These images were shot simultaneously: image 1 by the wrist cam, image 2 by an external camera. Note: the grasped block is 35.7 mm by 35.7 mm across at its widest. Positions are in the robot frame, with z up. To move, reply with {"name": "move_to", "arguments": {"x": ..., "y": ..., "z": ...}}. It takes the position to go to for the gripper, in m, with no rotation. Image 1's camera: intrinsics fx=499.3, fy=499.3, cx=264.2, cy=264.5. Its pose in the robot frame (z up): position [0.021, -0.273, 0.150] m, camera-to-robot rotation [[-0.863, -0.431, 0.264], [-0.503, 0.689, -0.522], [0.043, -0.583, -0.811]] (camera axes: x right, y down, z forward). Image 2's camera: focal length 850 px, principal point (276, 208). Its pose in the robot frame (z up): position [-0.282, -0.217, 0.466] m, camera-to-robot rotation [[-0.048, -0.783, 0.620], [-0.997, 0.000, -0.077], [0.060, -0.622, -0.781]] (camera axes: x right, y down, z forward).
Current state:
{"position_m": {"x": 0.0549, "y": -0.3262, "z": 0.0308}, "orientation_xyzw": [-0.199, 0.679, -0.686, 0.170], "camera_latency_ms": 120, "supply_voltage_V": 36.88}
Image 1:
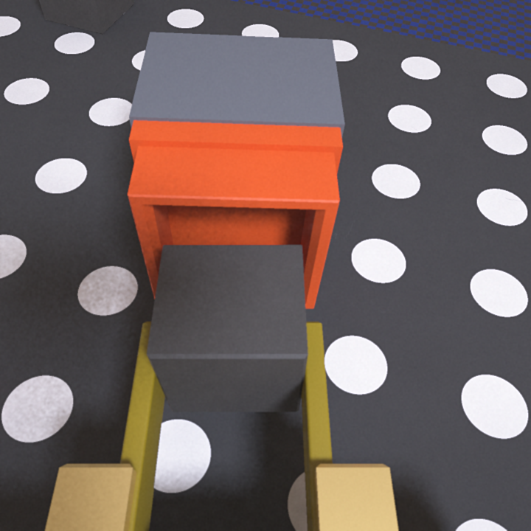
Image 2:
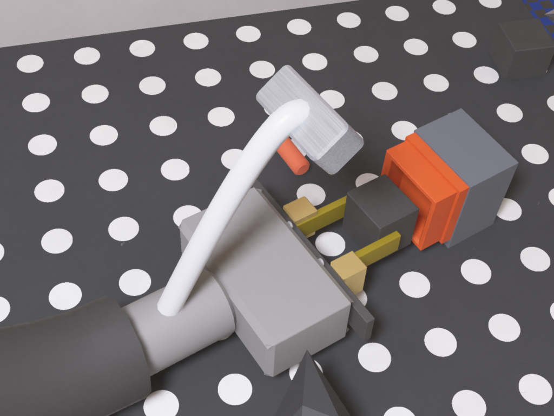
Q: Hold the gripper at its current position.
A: {"name": "move_to", "arguments": {"x": 0.0549, "y": -0.3262, "z": 0.0308}}
